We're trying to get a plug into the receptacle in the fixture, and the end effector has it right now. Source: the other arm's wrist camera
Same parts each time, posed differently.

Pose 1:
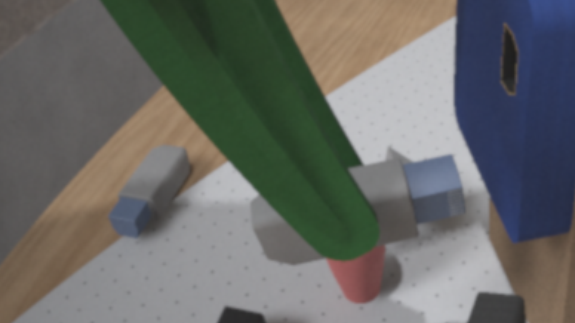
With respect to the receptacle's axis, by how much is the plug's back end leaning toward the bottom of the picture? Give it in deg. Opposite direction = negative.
5.3
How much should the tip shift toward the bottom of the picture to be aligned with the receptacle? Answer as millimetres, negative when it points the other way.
-28.1
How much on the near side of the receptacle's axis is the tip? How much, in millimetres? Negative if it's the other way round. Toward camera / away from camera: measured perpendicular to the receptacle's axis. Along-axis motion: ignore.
-18.1
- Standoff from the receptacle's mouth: 11.9 mm

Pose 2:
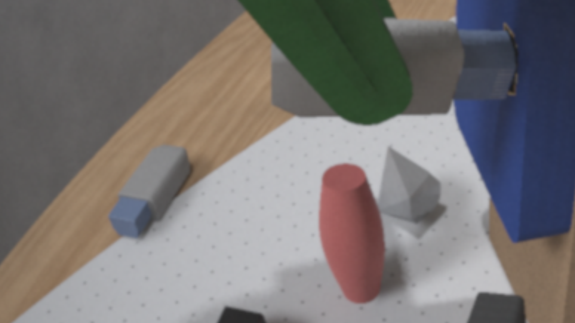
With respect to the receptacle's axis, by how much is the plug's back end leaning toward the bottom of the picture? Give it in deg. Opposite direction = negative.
-4.9
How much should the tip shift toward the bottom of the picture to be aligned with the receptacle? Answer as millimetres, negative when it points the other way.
-1.3
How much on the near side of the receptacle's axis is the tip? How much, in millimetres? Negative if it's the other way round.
2.0
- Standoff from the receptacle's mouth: 1.7 mm

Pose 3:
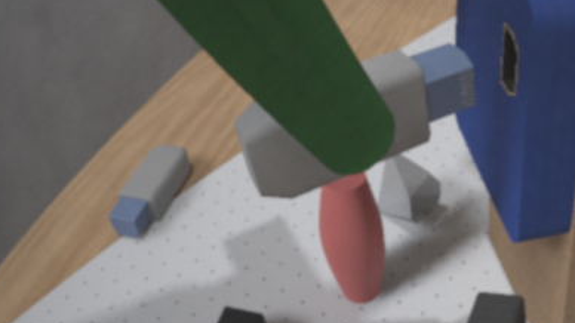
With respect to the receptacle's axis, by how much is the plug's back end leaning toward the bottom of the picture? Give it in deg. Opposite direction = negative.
13.0
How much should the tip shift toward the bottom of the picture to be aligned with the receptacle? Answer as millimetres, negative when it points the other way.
-2.4
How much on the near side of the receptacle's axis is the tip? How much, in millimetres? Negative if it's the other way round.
-1.2
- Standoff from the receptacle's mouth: 10.9 mm

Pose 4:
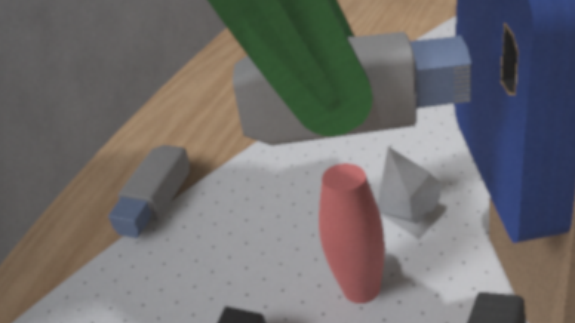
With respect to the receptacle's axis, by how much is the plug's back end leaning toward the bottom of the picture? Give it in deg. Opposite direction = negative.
1.6
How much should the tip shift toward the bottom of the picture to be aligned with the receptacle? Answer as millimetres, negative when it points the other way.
-1.3
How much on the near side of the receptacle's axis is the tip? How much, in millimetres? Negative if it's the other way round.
-2.0
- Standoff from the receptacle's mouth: 10.0 mm

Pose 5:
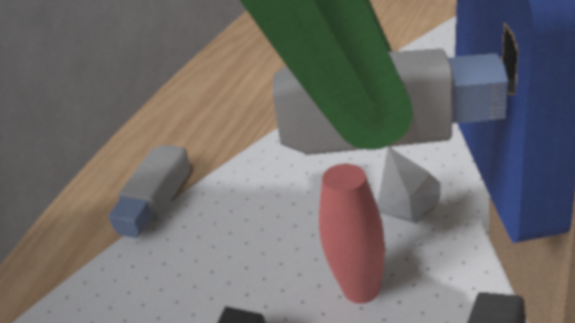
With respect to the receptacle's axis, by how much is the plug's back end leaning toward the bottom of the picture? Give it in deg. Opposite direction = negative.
-0.7
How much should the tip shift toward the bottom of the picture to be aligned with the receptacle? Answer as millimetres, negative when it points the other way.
-6.1
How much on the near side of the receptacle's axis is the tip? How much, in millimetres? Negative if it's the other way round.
-2.8
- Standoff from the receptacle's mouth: 1.7 mm

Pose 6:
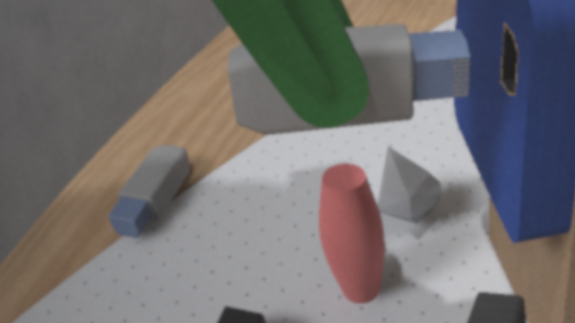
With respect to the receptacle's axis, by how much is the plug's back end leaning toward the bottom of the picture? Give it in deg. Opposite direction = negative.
0.0
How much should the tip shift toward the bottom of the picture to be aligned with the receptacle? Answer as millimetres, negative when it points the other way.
0.0
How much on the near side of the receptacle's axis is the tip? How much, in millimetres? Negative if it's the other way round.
0.0
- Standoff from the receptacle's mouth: 10.7 mm

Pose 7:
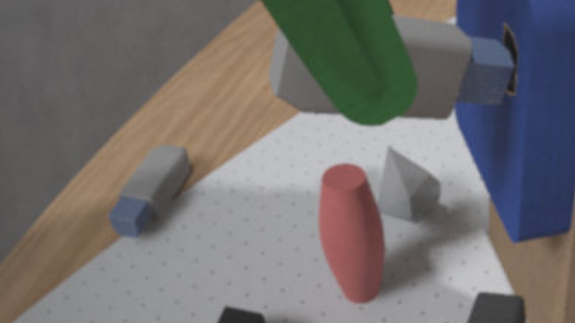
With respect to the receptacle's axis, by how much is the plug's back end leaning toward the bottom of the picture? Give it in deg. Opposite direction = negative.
-8.9
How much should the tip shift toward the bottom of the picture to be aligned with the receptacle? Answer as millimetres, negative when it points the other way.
-2.9
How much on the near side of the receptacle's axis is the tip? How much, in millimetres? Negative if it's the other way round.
-1.9
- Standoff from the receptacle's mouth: 2.5 mm

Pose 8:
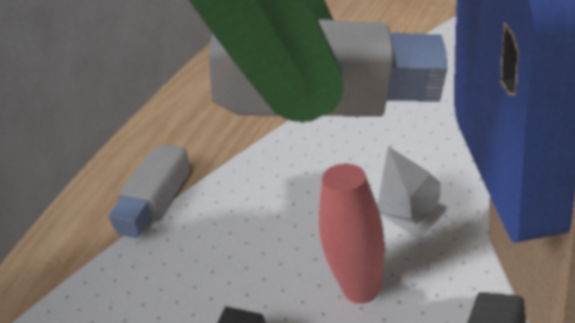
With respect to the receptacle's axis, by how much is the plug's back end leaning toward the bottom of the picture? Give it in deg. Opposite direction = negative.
-6.1
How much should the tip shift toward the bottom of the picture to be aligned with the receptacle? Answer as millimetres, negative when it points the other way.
-0.7
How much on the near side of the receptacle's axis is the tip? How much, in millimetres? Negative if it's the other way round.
-4.0
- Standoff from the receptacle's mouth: 15.7 mm
